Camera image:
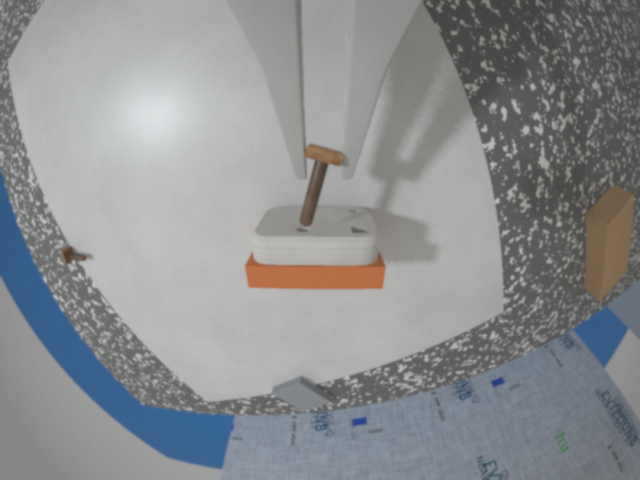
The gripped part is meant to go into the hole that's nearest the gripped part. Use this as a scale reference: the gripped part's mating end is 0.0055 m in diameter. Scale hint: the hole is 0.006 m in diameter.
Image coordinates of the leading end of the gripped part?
(304, 226)
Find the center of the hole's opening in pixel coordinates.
(302, 229)
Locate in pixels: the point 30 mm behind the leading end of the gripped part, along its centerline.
(323, 154)
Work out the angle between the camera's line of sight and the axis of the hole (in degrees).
67.7 deg
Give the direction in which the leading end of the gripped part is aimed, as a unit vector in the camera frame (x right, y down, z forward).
[-0.26, 0.88, 0.40]
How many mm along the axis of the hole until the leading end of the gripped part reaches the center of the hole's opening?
4 mm
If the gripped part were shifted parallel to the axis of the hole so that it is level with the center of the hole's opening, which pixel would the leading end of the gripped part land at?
(304, 235)
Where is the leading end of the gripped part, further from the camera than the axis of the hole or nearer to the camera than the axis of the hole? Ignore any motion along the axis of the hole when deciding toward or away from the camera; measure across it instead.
nearer
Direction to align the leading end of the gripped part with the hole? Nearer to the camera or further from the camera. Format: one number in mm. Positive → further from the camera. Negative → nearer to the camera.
6
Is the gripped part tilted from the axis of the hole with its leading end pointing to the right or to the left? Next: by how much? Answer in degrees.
left, 14.9 deg
